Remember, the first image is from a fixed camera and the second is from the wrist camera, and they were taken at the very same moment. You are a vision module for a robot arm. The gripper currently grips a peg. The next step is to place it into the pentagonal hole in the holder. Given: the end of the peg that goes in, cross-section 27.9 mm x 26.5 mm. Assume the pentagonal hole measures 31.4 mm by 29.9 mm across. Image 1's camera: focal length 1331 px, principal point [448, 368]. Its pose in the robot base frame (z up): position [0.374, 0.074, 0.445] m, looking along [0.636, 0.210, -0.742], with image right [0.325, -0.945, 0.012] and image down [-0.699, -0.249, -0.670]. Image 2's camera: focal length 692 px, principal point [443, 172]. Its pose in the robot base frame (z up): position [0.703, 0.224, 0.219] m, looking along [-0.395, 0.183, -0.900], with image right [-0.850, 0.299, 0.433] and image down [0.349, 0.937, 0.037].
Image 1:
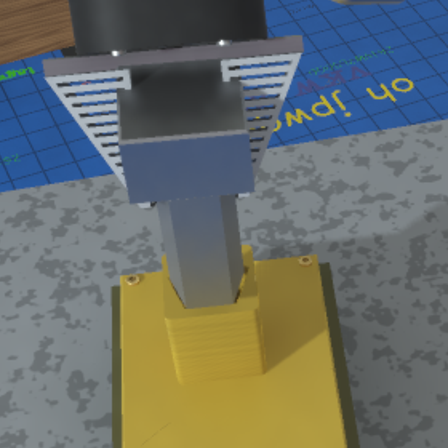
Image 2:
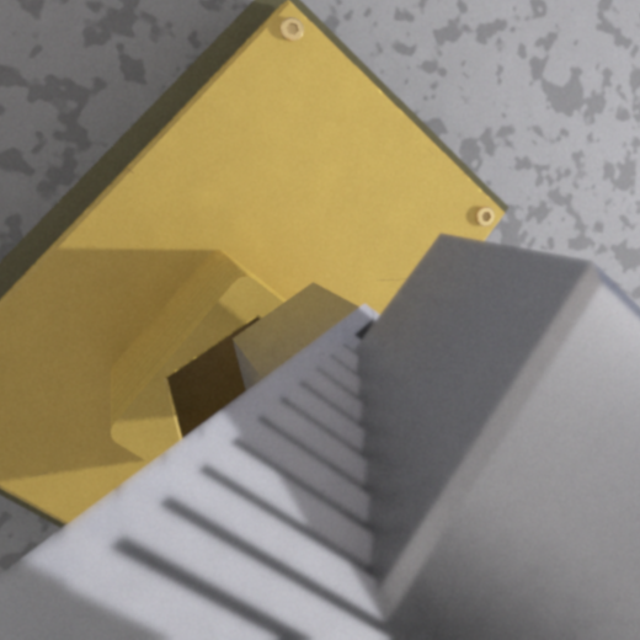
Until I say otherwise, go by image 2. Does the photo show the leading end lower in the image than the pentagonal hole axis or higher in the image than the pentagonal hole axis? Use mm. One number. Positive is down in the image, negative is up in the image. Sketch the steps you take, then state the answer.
Leading end at [307, 360], pentagonal hole at [249, 401]
Gap along the axis ≈ 11.2 mm
Pushed straight in, it lands at [293, 344]
Its miss has a component of 49.9 px up in the image
Scale that way ≈ 4.97 px/mm
Offset = 49.9 / 4.97 = 10.0 mm
=> -10.0

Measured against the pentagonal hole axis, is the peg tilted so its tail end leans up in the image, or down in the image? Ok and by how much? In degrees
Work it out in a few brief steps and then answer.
Leading end at [307, 360]
50 mm back along its center line: [415, 462]
If it were straight, that would be at [413, 477]
The difference has a component of 14.1 px up in the image
At about 8.08 px/mm, that's 14.1 / 8.08 = 1.7 mm
Its tail end leans asin(1.7 / 50) = 2° that way, so its leading end points down in the image
=> 2° up

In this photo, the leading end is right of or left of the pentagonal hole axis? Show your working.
Leading end at [307, 360], pentagonal hole at [249, 401]
Gap along the axis ≈ 11.2 mm
Pushed straight in, it lands at [293, 344]
Its miss has a component of 44.4 px right
Scale that way ≈ 5.13 px/mm
Offset = 44.4 / 5.13 = 8.7 mm
=> right
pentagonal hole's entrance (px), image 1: [209, 281]
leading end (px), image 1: [208, 283]
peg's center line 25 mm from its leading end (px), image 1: [200, 235]
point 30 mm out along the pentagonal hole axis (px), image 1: [199, 223]
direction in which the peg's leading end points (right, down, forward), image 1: [-0.03, 0.65, 0.76]
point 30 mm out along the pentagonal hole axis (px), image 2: [284, 464]
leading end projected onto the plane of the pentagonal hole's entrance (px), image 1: [211, 304]
